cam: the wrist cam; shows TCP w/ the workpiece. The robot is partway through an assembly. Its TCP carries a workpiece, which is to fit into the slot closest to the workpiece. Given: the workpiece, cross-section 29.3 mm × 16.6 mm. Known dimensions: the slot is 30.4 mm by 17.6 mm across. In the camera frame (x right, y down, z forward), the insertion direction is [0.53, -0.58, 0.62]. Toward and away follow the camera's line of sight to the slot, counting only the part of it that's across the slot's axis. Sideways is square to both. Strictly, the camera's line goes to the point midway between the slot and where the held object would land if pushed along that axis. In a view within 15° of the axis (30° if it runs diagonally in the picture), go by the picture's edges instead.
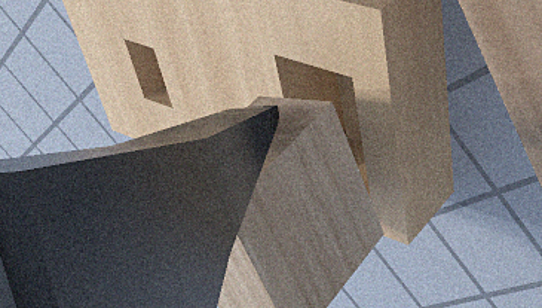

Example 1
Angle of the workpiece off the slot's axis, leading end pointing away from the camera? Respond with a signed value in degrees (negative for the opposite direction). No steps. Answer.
0

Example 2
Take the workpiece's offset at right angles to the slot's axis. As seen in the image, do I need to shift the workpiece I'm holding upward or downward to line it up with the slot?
upward

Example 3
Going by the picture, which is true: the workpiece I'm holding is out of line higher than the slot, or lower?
lower

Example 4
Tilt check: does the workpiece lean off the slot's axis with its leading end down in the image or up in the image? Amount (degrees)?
3° up

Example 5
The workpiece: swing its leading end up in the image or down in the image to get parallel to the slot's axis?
Down

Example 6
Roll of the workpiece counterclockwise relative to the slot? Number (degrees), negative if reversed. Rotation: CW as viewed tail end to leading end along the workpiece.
+12

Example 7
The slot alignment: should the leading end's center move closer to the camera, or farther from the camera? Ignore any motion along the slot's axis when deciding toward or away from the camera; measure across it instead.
Farther

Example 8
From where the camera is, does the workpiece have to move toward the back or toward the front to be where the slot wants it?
back

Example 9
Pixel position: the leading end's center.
[325, 164]

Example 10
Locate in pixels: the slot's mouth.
[324, 133]

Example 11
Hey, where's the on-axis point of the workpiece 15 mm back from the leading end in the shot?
[276, 218]

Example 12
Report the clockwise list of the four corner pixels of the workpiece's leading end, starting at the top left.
[265, 97], [332, 102], [381, 227], [319, 217]

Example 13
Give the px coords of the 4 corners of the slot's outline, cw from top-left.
[273, 54], [352, 77], [372, 207], [301, 180]

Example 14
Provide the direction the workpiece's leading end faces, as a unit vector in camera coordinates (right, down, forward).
[0.49, -0.61, 0.62]

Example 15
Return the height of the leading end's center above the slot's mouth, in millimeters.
7.4

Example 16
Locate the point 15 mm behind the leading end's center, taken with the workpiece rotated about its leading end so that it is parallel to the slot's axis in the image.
[272, 214]

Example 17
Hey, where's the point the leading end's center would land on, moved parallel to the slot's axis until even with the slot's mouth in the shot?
[348, 141]
